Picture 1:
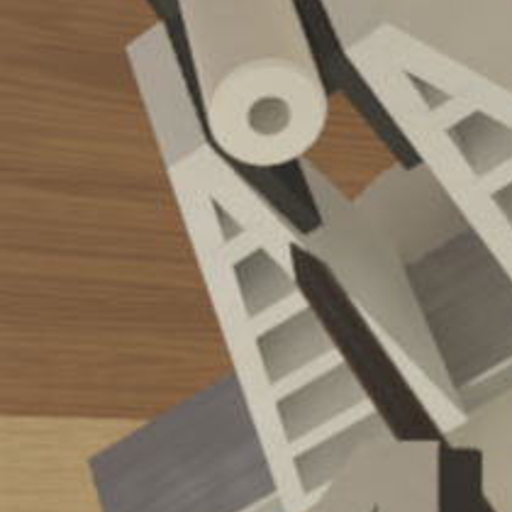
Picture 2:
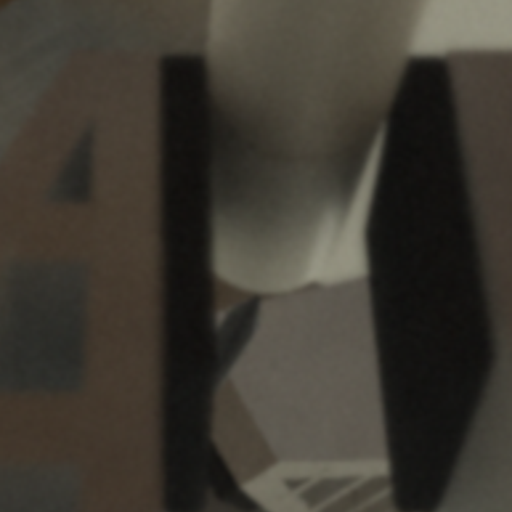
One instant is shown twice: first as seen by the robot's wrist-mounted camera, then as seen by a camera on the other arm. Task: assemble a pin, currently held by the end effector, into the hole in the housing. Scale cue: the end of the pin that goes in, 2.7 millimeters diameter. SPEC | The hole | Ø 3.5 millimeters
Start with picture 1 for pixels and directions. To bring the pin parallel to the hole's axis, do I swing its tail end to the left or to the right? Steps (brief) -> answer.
Tip at (290, 243)
20 mm back along its center line: (414, 429)
If it were straight, that would be at (349, 448)
The difference has a component of 67.8 px to the right
At about 16.49 px/mm, that's 67.8 / 16.49 = 4.1 mm
Its tail end leans asin(4.1 / 20) = 12° that way, so its tip points to the left
=> Left
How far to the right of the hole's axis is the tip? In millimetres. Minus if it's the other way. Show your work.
Tip at (290, 243), hole at (269, 116)
Gap along the axis ≈ 16.0 mm
Pushed straight in, it lands at (254, 114)
Its miss has a component of 14.0 px to the left
Scale that way ≈ 12.92 px/mm
Offset = 14.0 / 12.92 = 1.1 mm
=> -1.1
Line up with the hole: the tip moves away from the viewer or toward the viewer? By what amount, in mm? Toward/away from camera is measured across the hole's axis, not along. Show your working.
Picture 1: tip at (290, 243), hole at (269, 116)
Picture 2: tip at (258, 297), hole at (265, 224)
Let g be the gap along the axis, d the offset away from picture 1's camera, and s the offset to the right in picture 1
s ≈ -1.1 mm
In picture 1 it looks 8.5 mm out along the axis: 0.55 g + 0.83 d + 0.01 s = 8.5
In picture 2 it looks 0.6 mm across the axis (right is positive): 0.56 d - 0.83 s = 0.6
Solving: g = 16.3 mm, d = -0.6 mm
=> 0.6 mm away
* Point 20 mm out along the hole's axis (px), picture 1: (318, 280)
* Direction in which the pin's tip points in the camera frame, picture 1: [-0.42, -0.70, 0.58]
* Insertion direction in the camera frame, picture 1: [-0.22, -0.76, 0.61]
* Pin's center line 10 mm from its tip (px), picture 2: (224, 350)
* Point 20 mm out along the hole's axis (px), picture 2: (242, 325)
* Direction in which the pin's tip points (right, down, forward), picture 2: [0.20, -0.49, -0.85]
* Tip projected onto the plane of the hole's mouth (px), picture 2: (279, 211)
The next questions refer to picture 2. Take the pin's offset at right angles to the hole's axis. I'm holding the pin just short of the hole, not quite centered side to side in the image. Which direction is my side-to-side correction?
Leftward.
